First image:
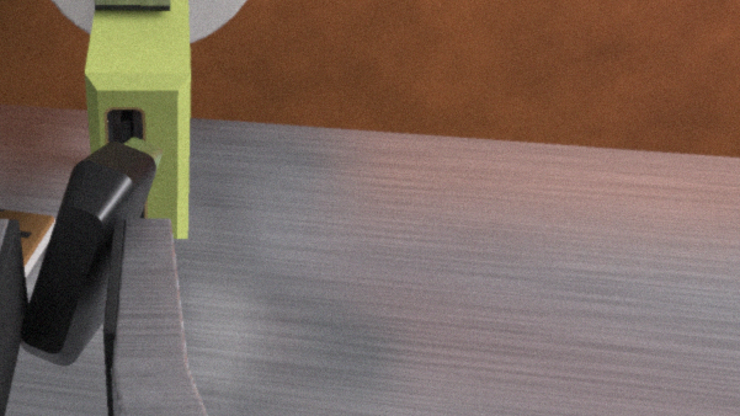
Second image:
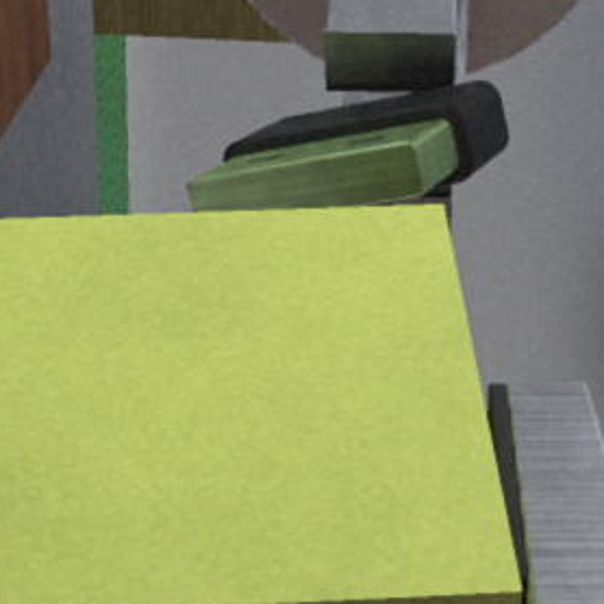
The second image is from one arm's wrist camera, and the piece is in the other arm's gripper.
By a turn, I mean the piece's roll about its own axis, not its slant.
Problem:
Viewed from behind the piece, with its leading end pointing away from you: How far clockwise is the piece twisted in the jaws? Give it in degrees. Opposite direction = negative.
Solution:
19.1
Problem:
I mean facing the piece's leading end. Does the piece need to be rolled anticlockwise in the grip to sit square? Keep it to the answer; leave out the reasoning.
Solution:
No
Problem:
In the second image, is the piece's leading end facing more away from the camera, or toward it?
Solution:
Toward
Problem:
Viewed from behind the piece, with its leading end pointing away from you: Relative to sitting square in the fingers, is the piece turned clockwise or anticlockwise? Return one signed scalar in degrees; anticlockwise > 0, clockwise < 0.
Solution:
-19.1
